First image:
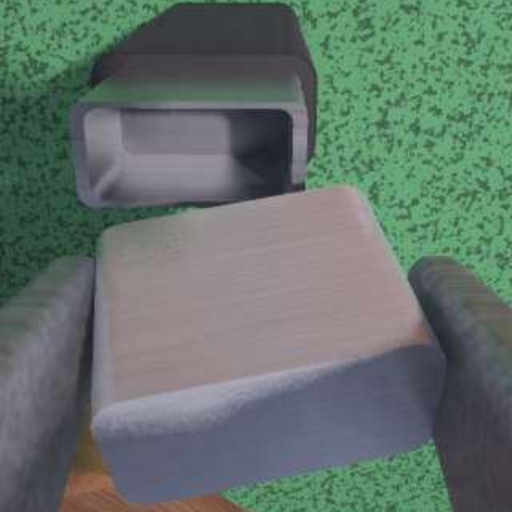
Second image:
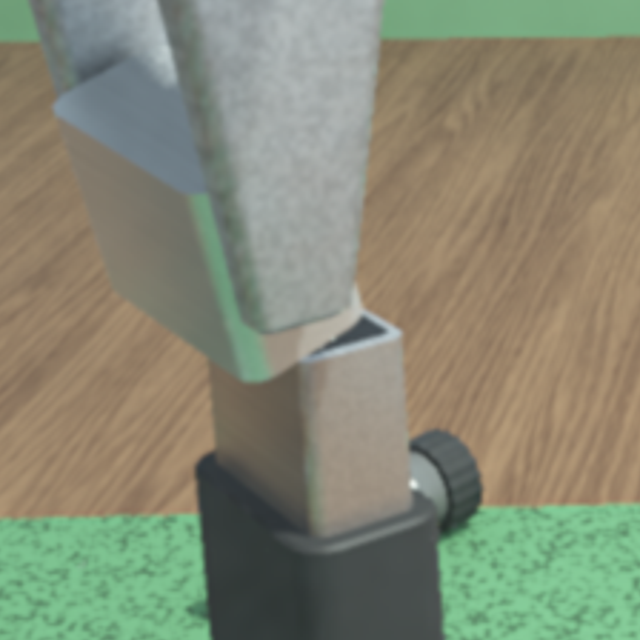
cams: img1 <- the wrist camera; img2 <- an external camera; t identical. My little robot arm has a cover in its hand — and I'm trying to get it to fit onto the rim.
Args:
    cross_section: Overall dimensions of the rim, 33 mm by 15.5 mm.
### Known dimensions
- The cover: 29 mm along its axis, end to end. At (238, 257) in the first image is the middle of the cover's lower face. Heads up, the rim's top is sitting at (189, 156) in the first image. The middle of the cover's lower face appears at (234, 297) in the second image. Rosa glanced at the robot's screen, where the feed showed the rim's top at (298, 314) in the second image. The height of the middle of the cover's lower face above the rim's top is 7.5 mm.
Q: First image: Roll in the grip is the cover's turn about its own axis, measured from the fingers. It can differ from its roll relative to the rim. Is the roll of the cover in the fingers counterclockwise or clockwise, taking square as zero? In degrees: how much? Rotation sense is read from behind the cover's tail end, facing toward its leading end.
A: counterclockwise, 6 deg

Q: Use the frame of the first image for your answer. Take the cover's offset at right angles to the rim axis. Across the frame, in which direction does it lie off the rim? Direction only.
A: right

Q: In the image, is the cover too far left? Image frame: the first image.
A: No

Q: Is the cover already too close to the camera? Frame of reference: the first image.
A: No

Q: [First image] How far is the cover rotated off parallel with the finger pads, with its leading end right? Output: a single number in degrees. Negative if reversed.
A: -9

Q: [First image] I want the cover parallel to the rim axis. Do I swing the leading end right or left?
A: right

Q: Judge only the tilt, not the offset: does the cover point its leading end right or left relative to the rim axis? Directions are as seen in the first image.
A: left

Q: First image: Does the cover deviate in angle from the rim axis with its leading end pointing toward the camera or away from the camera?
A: toward

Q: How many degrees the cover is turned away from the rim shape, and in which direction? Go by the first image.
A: 7° counterclockwise

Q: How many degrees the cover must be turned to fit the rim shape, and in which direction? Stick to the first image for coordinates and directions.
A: 7° clockwise

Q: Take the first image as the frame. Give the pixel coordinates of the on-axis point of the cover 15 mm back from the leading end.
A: (255, 336)

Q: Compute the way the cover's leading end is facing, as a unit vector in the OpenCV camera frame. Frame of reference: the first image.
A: [-0.16, -0.62, 0.77]

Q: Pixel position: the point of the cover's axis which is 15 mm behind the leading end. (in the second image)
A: (206, 204)

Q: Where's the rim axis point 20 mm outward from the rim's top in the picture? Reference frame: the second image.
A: (287, 174)

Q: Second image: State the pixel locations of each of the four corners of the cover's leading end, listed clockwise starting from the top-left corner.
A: (100, 283), (216, 214), (375, 312), (254, 392)

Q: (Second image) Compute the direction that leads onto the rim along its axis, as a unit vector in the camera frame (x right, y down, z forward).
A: [0.04, 0.98, 0.21]

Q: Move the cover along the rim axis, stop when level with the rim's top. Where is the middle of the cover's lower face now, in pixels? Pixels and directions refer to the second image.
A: (239, 352)

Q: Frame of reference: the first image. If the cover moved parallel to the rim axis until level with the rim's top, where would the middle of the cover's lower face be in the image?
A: (240, 235)

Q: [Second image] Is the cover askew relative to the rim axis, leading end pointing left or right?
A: right

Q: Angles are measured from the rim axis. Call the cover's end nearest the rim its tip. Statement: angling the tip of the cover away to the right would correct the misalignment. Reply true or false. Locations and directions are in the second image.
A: false

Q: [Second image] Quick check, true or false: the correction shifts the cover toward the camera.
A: False

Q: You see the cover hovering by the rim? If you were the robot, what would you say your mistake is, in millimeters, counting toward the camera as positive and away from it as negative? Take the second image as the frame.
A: +11 mm
